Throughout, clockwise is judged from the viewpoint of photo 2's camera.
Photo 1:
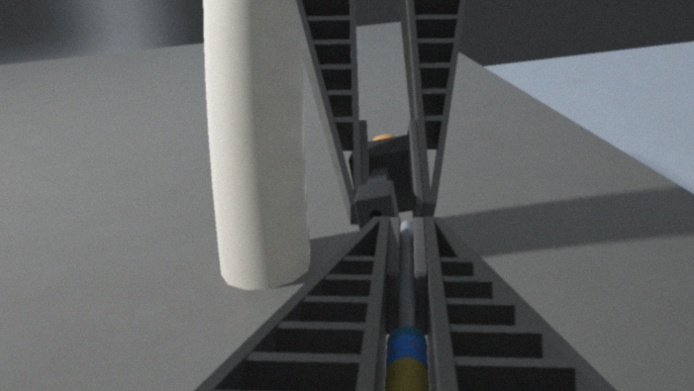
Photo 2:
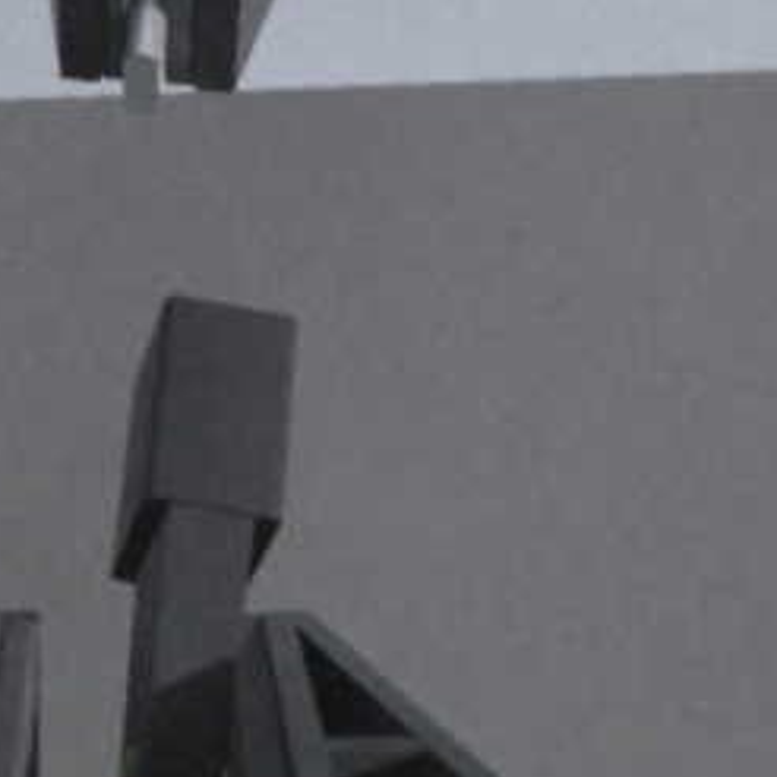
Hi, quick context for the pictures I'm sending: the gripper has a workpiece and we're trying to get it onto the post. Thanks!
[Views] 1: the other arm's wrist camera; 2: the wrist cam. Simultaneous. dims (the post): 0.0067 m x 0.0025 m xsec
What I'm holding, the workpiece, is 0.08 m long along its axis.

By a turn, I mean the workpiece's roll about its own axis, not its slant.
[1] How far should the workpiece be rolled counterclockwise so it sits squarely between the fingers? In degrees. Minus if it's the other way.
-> 10.0
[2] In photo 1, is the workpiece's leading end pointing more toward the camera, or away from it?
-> Toward
